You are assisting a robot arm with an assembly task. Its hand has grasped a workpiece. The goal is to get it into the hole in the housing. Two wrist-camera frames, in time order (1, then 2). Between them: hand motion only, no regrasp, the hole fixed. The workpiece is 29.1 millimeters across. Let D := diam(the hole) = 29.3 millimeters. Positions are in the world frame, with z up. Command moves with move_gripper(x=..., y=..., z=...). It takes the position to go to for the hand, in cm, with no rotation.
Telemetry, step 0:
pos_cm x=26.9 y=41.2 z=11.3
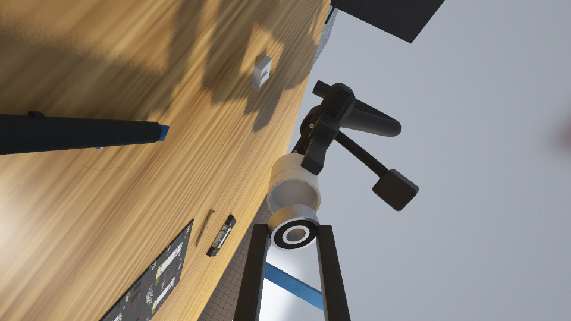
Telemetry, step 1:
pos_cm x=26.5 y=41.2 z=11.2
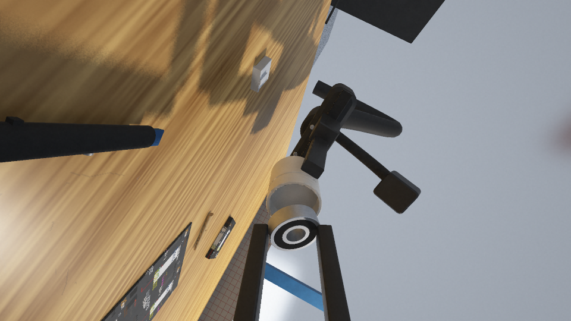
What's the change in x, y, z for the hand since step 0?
x=-0.4 y=0.0 z=-0.1
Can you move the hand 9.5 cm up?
move_gripper(x=26.5, y=41.2, z=20.7)
